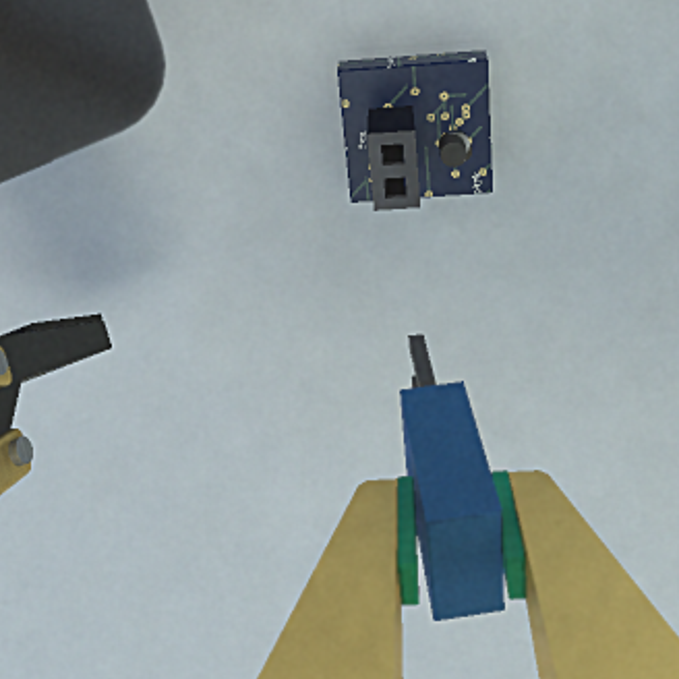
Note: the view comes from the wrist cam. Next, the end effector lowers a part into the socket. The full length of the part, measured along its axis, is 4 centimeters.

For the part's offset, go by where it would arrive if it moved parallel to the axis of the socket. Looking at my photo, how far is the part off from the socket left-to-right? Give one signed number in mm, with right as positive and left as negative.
+3.1 mm
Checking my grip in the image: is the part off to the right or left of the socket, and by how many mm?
Right, 3.1 mm
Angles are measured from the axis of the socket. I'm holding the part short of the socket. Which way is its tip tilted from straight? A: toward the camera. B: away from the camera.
A
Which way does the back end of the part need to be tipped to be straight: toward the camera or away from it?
The back end needs to be tipped toward the camera.
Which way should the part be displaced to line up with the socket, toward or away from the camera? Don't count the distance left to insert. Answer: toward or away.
toward
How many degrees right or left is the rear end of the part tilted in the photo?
7° right.
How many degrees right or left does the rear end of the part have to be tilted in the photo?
7° left.
